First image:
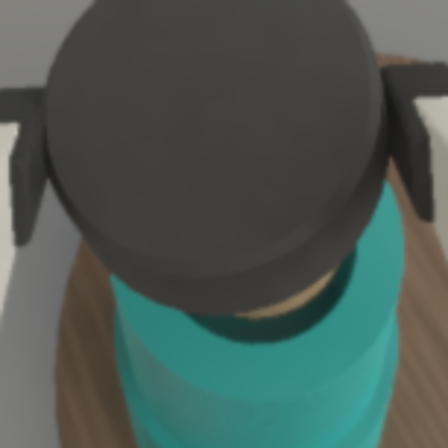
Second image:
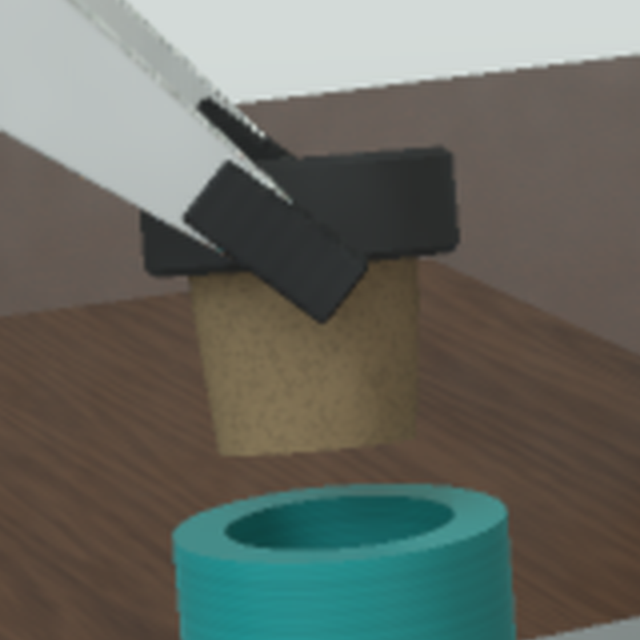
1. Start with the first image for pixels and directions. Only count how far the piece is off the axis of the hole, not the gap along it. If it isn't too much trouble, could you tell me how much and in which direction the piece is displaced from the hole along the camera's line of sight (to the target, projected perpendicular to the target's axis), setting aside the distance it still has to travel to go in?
1.8 mm toward the camera

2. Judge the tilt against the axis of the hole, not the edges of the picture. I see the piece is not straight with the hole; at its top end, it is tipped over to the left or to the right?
It is tipped to the left.

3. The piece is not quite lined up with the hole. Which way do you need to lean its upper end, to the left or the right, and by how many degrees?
To the right, 9°

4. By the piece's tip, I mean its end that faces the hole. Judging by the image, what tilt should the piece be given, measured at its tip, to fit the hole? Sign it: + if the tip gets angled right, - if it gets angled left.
-9°
